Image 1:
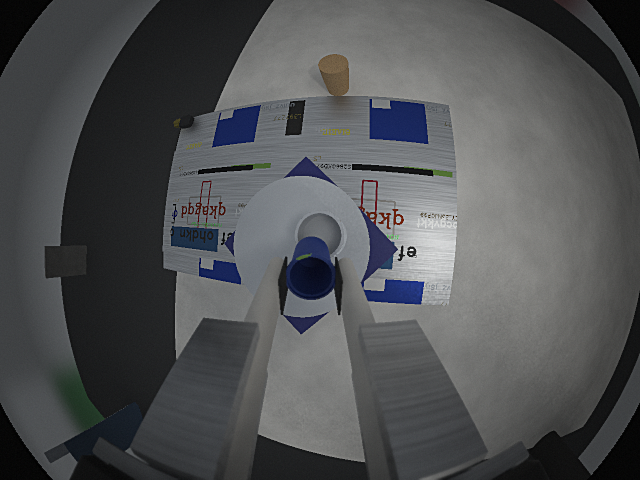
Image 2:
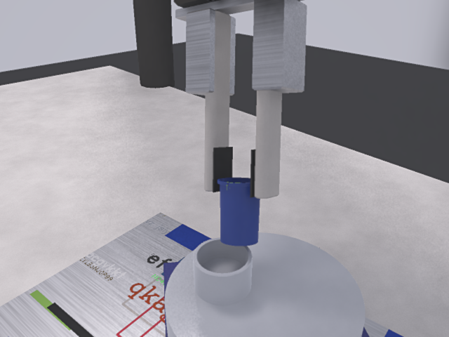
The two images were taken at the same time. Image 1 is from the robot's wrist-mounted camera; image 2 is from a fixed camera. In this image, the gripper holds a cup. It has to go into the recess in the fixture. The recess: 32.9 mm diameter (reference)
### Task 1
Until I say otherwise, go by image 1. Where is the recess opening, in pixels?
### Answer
x=319, y=235
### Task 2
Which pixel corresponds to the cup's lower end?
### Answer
x=311, y=252
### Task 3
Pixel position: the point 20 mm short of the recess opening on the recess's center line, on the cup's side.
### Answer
x=313, y=234
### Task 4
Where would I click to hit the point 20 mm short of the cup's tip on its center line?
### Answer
x=311, y=264
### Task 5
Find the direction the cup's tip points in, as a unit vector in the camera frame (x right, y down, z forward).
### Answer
[-0.02, -0.31, 0.95]
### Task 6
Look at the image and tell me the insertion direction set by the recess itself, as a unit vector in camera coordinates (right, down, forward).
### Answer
[0.18, 0.01, 0.98]
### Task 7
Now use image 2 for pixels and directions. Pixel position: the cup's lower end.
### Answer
x=239, y=240
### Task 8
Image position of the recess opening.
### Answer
x=222, y=255
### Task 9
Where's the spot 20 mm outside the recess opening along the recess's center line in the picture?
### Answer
x=222, y=229
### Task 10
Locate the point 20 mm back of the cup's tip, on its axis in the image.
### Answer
x=239, y=210
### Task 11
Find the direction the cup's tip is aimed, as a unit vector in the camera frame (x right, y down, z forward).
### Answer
[-0.02, 0.99, 0.10]
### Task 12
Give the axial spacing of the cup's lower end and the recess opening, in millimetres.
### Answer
5.5
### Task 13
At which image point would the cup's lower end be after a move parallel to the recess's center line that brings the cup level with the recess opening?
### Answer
x=239, y=247
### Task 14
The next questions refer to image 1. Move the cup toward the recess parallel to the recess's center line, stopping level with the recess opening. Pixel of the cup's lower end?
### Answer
x=313, y=252
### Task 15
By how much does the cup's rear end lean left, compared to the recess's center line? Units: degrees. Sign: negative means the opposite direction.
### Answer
-11.4
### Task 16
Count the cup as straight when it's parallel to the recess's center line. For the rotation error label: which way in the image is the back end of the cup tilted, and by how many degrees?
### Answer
Right, 11.4°
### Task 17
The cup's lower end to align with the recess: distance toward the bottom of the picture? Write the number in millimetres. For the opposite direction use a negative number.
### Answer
-12.5
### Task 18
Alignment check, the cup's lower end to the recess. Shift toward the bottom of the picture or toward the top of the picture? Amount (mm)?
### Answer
12.5 mm up
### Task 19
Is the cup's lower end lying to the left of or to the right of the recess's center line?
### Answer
left
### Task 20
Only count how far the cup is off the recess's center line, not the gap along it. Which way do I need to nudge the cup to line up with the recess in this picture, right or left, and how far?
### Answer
Right, 4.3 mm
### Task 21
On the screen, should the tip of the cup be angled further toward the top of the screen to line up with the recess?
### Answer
No
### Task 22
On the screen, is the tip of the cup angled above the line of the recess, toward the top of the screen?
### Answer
Yes
